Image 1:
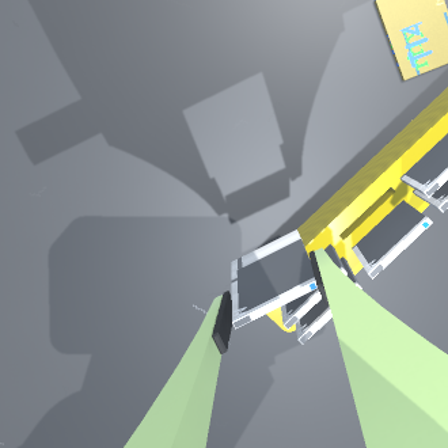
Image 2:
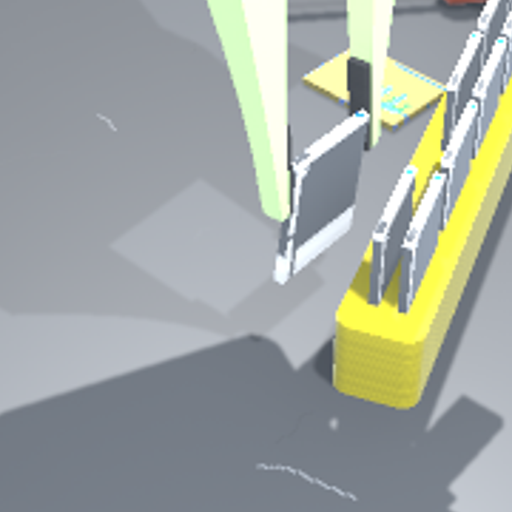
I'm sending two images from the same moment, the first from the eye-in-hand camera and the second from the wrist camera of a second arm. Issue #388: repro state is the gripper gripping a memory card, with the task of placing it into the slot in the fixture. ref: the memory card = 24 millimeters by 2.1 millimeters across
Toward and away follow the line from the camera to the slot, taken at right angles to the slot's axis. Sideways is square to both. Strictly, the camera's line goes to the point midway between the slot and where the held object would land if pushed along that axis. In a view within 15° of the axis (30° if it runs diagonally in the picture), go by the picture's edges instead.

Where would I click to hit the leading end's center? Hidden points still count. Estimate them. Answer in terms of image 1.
(265, 248)

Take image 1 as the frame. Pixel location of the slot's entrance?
(367, 213)

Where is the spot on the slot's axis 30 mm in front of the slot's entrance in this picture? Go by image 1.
(399, 248)

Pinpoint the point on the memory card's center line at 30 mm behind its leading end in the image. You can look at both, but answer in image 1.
(276, 299)

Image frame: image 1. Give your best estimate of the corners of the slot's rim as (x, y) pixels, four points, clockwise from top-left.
(338, 235), (391, 186), (395, 191), (343, 240)

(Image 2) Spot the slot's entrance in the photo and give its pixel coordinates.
(426, 191)

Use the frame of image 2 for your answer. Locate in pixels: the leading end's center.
(312, 254)

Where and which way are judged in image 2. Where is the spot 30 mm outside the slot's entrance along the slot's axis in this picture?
(436, 84)

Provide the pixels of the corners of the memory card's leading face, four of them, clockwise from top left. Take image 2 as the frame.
(274, 279), (342, 224), (349, 229), (281, 284)

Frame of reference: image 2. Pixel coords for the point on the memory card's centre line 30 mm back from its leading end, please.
(329, 144)

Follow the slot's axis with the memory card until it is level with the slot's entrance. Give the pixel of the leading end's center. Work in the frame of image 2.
(312, 262)

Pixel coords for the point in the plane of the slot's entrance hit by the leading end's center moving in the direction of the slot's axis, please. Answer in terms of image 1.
(265, 245)

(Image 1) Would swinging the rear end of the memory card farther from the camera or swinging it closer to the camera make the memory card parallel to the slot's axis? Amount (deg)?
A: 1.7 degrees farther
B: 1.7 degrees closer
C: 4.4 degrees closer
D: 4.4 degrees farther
C

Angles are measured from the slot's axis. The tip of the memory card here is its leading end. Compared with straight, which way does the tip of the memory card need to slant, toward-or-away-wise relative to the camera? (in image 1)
Away from the camera

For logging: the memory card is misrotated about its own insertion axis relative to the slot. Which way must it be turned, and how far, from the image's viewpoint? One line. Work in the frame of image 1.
counterclockwise 18.1 degrees

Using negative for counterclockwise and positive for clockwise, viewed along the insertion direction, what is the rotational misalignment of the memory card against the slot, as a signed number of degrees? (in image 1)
+18.1°

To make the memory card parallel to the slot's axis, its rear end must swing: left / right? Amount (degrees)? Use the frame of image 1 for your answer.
left, 1.8 degrees

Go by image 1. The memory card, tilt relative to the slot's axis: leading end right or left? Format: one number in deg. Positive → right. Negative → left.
-1.8

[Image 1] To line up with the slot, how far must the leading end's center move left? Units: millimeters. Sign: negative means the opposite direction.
-36

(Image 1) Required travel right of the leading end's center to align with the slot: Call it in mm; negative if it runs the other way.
36
